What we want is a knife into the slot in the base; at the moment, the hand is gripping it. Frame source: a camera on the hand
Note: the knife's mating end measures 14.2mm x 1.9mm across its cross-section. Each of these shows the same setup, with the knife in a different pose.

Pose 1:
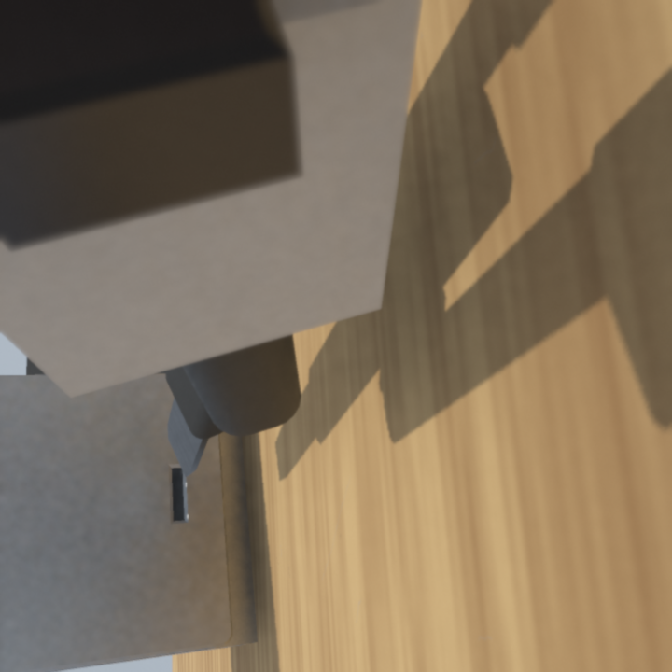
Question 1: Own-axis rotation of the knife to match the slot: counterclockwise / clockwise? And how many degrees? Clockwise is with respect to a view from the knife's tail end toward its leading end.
clockwise, 21°

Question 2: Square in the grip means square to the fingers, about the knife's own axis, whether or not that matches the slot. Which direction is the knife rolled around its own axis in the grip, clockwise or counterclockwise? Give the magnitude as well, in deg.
counterclockwise, 11°
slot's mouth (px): (178, 493)
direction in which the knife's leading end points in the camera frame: [-0.30, 0.48, 0.82]

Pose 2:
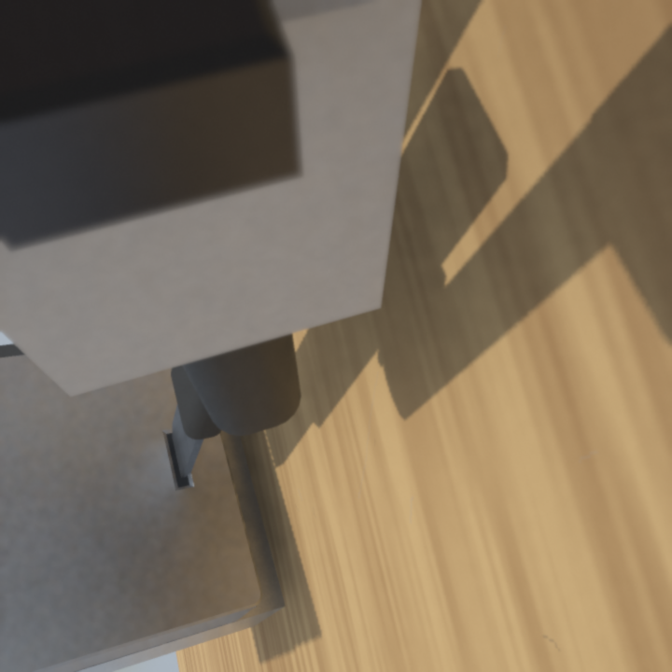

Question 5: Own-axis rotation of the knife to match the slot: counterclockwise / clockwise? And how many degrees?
0°

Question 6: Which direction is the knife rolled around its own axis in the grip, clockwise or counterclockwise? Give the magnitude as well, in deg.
0°
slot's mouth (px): (178, 458)
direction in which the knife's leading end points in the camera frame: [-0.30, 0.48, 0.82]

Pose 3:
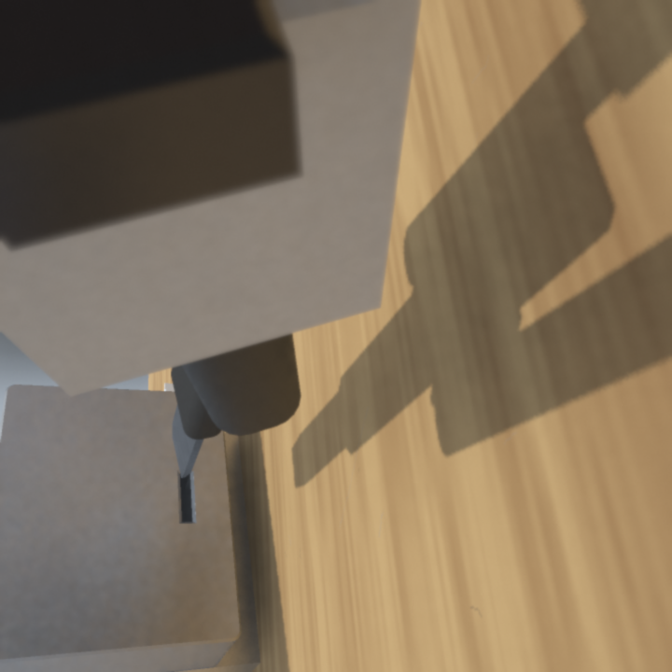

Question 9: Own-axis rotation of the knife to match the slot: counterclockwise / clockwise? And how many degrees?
clockwise, 11°

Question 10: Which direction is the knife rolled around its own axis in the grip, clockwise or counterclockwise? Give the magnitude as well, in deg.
0°
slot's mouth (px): (186, 496)
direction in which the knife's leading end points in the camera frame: [-0.30, 0.48, 0.82]
